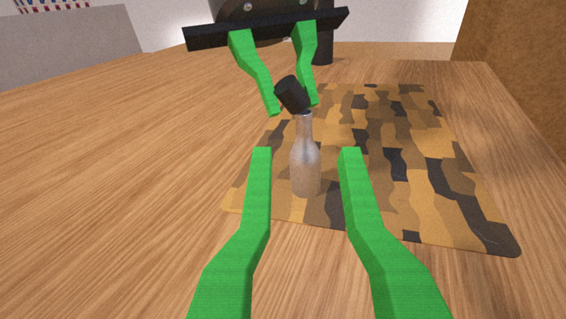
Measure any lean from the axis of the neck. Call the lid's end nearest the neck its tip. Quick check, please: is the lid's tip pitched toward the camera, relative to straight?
No
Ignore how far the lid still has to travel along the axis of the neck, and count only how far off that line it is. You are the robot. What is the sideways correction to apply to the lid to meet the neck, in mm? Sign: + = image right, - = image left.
+2.5 mm
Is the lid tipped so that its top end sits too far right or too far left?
left
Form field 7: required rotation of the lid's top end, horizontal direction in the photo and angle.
Right, 29°
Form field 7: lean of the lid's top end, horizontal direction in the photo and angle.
Left, 29°
